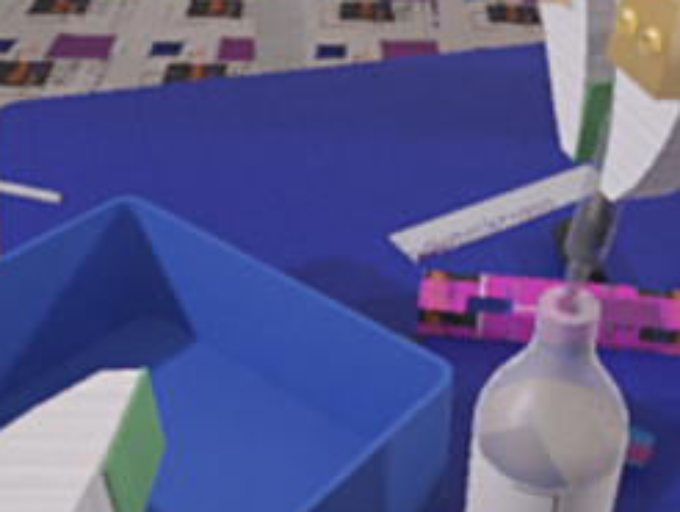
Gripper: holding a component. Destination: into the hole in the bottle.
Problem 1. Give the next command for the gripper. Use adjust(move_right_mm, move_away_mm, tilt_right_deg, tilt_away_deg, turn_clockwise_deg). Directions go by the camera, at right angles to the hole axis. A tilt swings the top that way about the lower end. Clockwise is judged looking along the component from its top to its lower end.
adjust(0.1, -2.0, -7, 6, 0)

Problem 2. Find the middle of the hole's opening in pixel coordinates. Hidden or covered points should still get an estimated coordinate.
(569, 304)

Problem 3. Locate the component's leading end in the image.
(571, 290)

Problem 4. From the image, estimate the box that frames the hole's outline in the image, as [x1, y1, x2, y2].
[554, 295, 585, 314]

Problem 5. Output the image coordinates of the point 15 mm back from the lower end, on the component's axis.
(586, 244)

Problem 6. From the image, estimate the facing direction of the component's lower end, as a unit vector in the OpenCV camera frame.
[-0.15, 0.68, 0.72]

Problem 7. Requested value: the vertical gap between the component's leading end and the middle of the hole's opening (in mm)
3

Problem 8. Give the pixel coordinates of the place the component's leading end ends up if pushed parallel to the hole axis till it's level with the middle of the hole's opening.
(570, 299)

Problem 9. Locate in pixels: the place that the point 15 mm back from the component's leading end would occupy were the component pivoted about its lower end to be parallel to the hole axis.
(579, 239)
